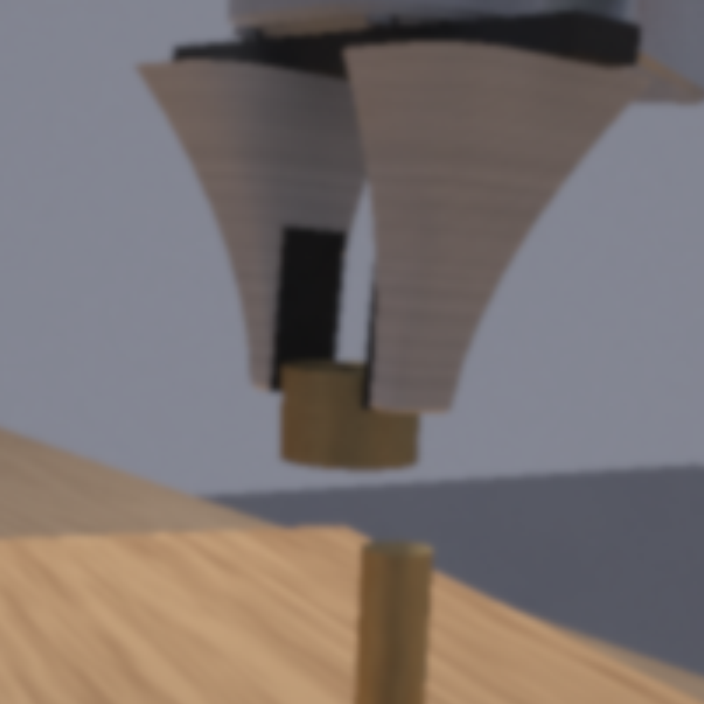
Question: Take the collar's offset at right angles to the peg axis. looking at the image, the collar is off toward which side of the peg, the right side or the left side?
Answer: the left side
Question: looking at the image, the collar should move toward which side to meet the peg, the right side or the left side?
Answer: the right side
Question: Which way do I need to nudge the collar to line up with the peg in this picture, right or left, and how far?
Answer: Right, 8.8 mm
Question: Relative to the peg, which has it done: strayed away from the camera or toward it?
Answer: away
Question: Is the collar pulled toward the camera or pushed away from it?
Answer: pushed
